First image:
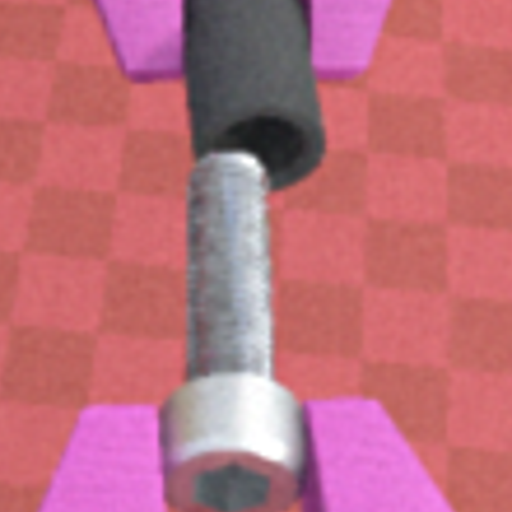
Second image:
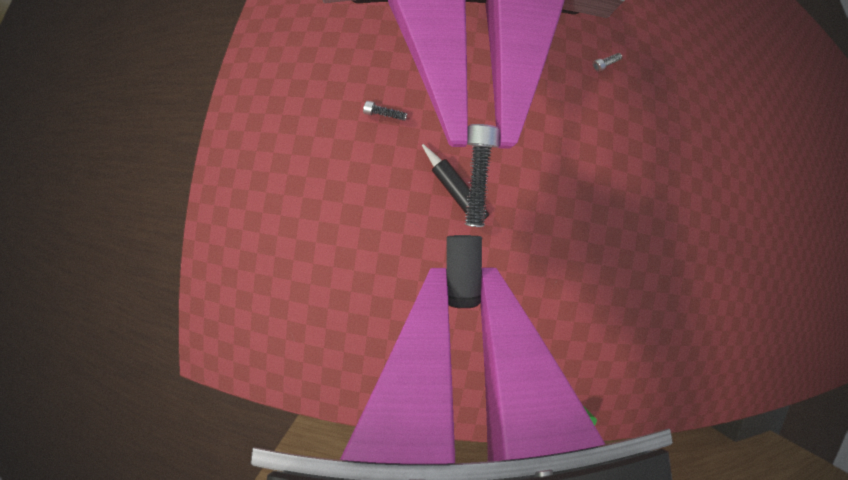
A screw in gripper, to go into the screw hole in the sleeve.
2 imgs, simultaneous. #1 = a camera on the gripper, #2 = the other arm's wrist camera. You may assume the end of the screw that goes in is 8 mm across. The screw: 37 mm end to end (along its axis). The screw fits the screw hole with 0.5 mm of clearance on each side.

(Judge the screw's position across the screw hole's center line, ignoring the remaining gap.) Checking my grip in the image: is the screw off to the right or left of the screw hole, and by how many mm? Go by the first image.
Left, 3.6 mm
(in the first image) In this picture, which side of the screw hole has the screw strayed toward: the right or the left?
It has strayed toward the left.
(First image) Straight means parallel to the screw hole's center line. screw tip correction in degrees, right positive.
-4
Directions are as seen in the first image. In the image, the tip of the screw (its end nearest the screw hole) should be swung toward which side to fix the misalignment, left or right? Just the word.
left
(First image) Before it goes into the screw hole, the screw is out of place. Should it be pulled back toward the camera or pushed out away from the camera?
Pushed out
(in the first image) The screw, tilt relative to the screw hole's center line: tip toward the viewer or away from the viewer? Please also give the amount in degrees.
away, 7°
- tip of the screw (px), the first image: (227, 180)
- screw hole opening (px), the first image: (260, 152)
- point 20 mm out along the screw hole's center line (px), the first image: (282, 312)
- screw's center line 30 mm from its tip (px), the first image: (230, 419)
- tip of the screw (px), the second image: (474, 225)
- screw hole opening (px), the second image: (464, 236)
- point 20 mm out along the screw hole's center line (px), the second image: (464, 183)
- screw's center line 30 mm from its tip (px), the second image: (482, 145)
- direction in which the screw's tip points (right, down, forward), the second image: [-0.08, 0.98, 0.18]
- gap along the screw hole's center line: 4.2 mm
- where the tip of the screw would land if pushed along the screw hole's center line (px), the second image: (474, 236)
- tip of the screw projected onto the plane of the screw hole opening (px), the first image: (223, 149)
